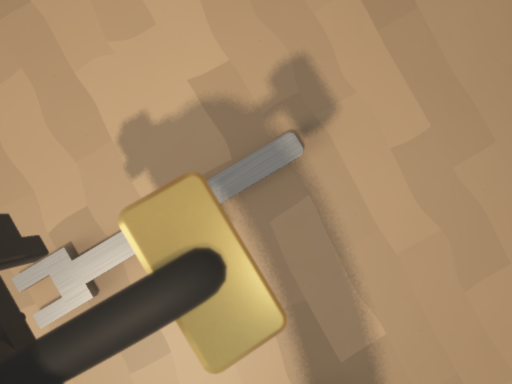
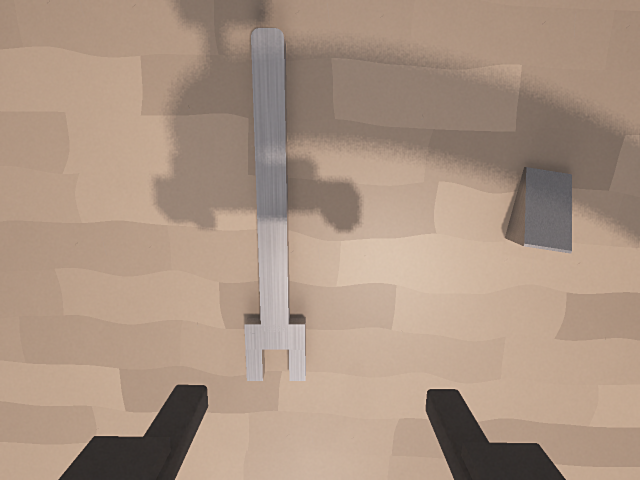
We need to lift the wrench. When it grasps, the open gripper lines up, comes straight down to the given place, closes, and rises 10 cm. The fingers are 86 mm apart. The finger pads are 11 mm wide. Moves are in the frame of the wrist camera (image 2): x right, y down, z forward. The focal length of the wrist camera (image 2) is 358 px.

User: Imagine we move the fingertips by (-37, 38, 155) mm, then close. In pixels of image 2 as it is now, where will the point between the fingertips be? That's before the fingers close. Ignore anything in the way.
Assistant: (273, 360)

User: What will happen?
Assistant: It swings in the fingers, since they grip too far from its center of mass.
